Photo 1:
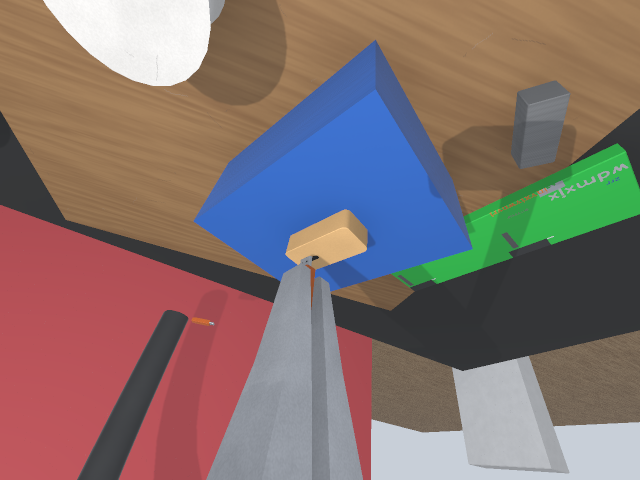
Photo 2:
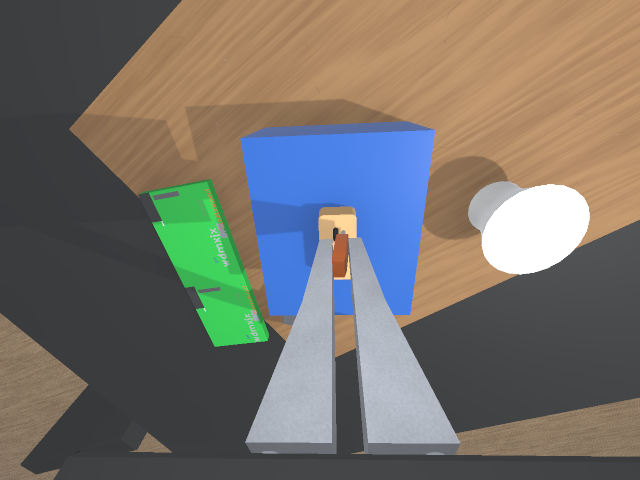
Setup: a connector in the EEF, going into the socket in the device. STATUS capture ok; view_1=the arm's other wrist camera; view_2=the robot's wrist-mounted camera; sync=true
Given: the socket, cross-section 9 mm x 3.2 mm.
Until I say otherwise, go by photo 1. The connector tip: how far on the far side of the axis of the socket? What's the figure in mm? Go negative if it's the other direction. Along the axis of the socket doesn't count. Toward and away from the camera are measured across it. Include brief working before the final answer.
Photo 1: tip at x=306, y=258, socket at x=312, y=258
Photo 2: tip at x=343, y=236, socket at x=335, y=234
Let g be the gap along the axis, d the offset away from photo 1's camera, and s the offset to the right in photo 1
s ≈ -3.4 mm
In photo 1 it looks 0.5 mm out along the axis: 0.81 g + 0.59 d + 0.01 s = 0.5
In photo 2 it looks 1.2 mm out along the axis: 0.44 g - 0.66 d + 0.61 s = 1.2
Solving: g = 2.9 mm, d = -3.0 mm
=> -3.0

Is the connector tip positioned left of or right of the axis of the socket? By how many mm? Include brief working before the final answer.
Tip at x=306, y=258, socket at x=312, y=258
Gap along the axis ≈ 2.9 mm
Pushed straight in, it lands at x=307, y=254
Its miss has a component of 5.9 px left
Scale that way ≈ 1.72 px/mm
Offset = 5.9 / 1.72 = 3.4 mm
=> left, 3.4 mm
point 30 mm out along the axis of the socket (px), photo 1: x=303, y=304
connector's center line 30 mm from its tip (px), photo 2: x=339, y=263
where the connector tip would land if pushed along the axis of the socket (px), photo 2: x=343, y=234
